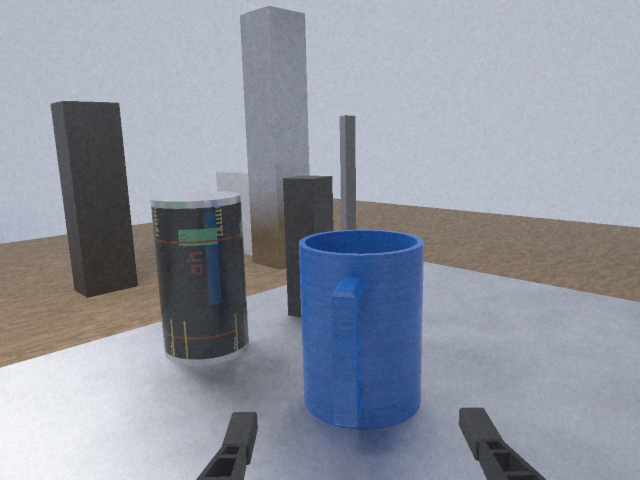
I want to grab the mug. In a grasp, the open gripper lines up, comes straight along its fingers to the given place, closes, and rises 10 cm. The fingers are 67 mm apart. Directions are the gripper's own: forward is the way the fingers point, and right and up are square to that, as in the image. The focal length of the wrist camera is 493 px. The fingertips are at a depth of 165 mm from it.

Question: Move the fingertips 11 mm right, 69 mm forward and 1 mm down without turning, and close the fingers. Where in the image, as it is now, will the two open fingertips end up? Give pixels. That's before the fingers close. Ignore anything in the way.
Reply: (299, 339) and (441, 336)

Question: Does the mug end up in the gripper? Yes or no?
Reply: No

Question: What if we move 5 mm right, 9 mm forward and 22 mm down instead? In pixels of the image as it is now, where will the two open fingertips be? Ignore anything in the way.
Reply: (276, 460) and (462, 457)

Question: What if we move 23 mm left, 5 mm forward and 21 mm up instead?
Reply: (188, 356) and (388, 352)
